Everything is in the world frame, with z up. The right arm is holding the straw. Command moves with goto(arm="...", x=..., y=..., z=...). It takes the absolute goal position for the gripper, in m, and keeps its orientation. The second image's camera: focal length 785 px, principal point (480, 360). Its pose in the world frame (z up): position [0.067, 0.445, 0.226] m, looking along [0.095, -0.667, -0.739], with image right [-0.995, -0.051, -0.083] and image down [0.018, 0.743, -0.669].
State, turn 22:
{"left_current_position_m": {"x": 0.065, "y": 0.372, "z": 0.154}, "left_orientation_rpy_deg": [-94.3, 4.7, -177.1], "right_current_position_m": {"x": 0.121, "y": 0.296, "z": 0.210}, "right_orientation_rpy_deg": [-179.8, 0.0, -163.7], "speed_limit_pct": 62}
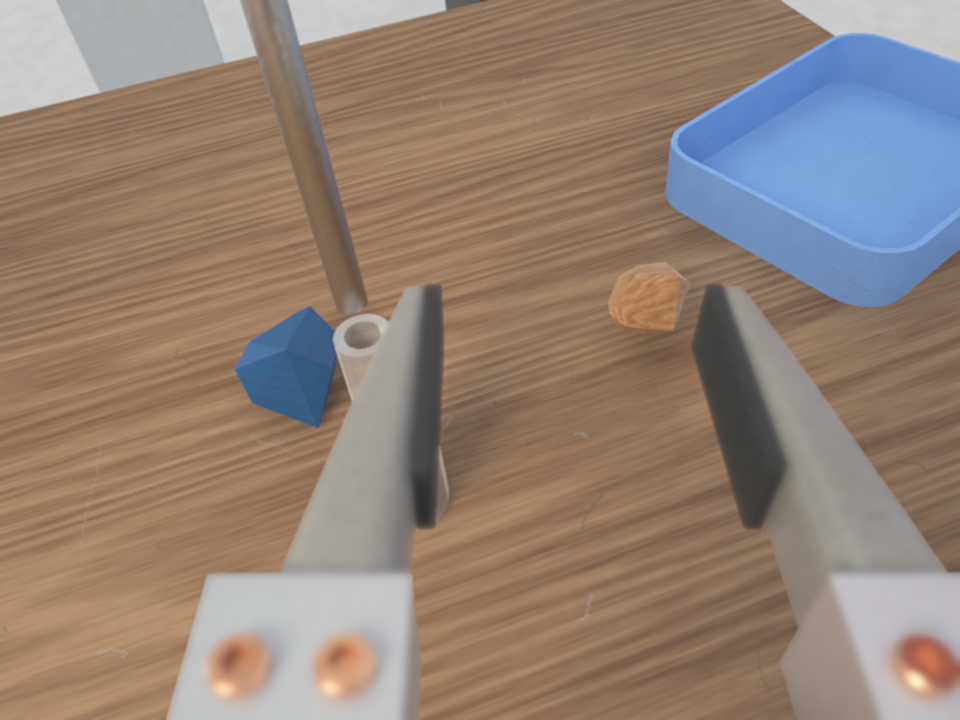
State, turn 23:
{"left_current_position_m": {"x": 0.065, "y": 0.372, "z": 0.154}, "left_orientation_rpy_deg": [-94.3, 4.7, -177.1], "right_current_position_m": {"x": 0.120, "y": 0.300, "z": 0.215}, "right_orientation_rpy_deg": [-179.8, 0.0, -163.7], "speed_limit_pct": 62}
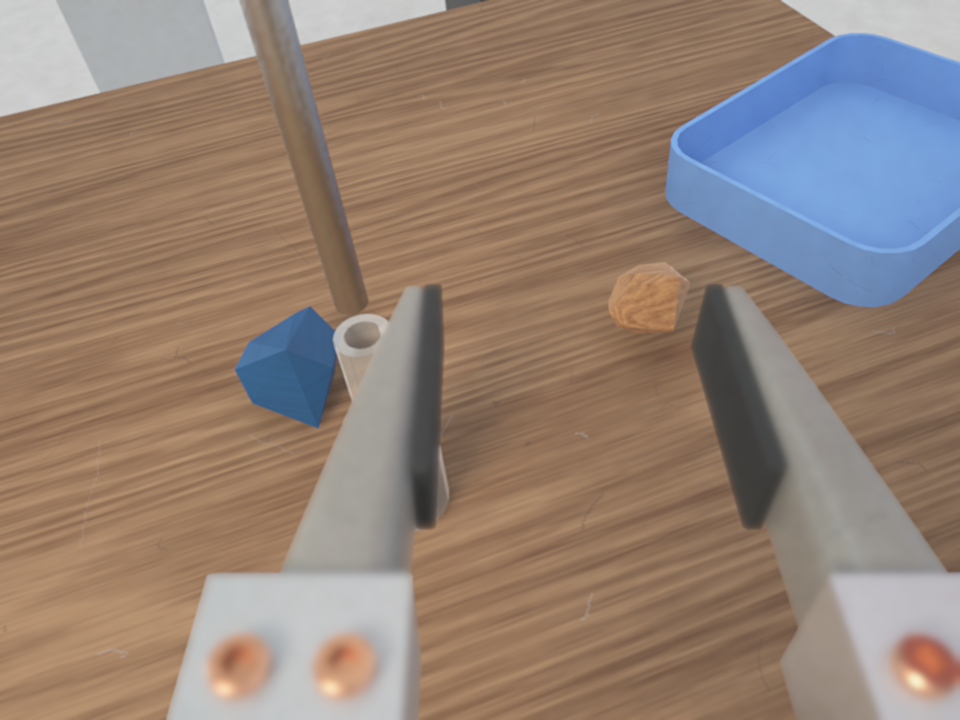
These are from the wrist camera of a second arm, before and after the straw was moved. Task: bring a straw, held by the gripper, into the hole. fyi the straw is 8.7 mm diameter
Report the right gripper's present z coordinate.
0.215
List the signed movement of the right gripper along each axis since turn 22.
{"x": -0.001, "y": 0.004, "z": 0.005}
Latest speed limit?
62%
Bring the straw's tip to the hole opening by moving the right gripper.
goto(arm="right", x=0.119, y=0.302, z=0.205)
